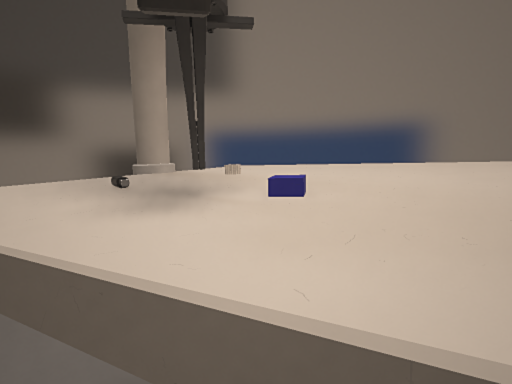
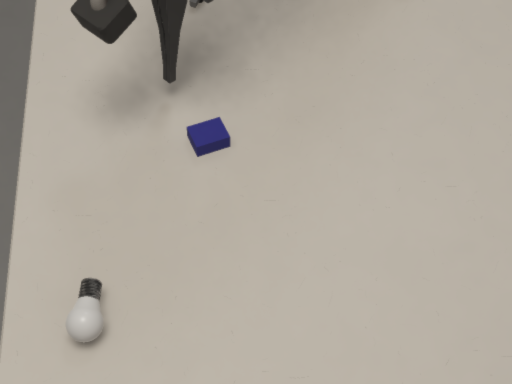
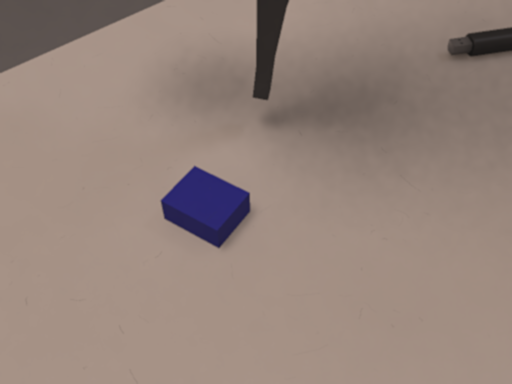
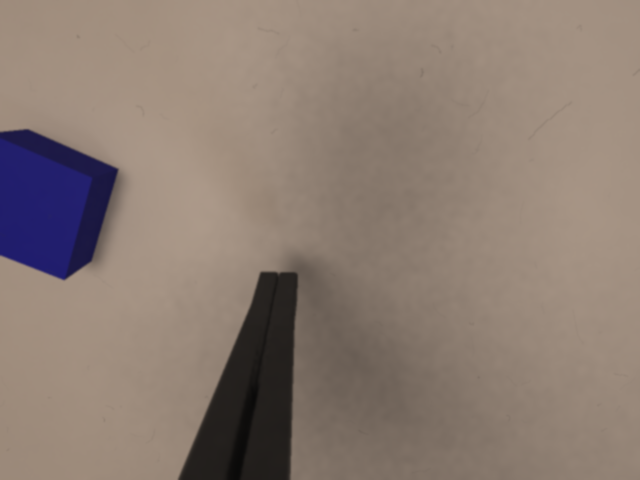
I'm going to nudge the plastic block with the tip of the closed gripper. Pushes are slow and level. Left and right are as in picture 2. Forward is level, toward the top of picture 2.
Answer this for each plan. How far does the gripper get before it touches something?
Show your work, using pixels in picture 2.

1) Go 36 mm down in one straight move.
Path of the gripper's tip: [169, 79] to [172, 105]
Height above the table: 22 mm to -14 mm
After 22 mm, a finger hits the table at [177, 95].
Answer: About 22 mm
